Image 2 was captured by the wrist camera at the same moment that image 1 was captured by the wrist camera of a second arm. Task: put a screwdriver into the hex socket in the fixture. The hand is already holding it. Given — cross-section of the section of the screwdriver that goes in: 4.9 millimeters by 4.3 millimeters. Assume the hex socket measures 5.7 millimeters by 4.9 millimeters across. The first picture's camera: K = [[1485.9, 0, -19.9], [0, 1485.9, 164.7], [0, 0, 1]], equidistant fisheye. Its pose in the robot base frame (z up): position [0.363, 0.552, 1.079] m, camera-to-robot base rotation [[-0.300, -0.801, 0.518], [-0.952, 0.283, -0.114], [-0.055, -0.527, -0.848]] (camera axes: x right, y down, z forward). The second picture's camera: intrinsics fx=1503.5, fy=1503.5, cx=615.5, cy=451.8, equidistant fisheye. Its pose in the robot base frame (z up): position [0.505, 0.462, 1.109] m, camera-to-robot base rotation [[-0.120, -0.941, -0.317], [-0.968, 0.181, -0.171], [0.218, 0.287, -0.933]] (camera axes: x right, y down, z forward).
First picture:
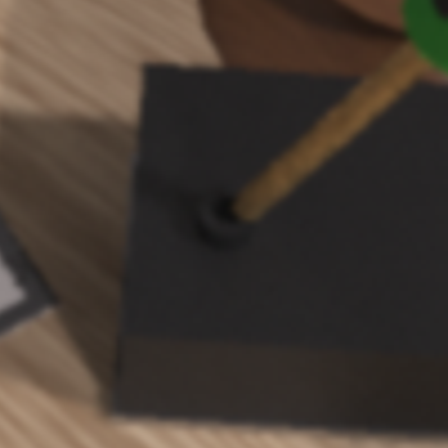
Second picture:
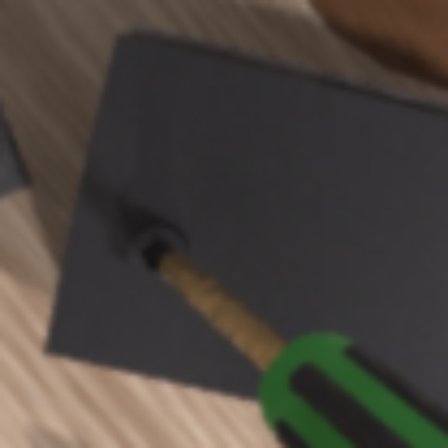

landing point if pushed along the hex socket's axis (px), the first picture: (244, 213)
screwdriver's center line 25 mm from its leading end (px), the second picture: (225, 312)
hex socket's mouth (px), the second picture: (158, 256)
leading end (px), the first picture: (245, 208)
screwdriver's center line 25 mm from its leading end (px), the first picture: (323, 139)
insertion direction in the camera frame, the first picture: [0.06, 0.53, 0.85]
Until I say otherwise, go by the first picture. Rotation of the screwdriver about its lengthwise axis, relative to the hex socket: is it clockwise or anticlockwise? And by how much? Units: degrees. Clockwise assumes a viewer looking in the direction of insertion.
Unclear from this view: probably between 5.0 deg anticlockwise and 38.0 deg anticlockwise. A closer look or another angle would help.
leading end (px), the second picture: (172, 265)
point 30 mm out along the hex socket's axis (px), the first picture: (245, 107)
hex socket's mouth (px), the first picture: (227, 209)
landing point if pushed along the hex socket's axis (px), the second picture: (173, 263)
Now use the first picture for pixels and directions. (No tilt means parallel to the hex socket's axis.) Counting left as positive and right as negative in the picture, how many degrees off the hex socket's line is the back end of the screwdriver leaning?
-22.9°
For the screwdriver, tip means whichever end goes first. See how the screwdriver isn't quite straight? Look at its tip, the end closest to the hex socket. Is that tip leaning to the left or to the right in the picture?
Left
